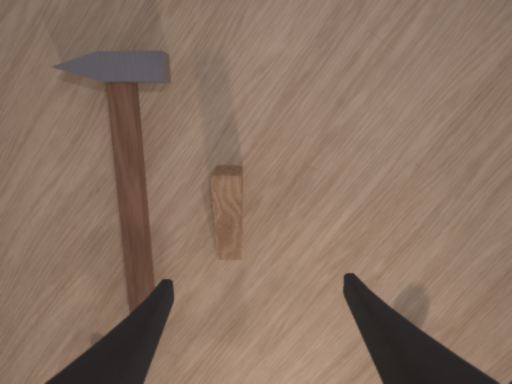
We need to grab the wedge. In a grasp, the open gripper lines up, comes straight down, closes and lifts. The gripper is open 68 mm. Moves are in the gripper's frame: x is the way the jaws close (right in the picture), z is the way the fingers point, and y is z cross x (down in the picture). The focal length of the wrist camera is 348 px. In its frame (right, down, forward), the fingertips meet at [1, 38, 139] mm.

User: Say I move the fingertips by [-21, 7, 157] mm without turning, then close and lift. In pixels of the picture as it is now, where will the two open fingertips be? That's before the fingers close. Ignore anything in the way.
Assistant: [190, 204] and [270, 201]

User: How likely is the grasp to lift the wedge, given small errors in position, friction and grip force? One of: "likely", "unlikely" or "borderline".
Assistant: likely
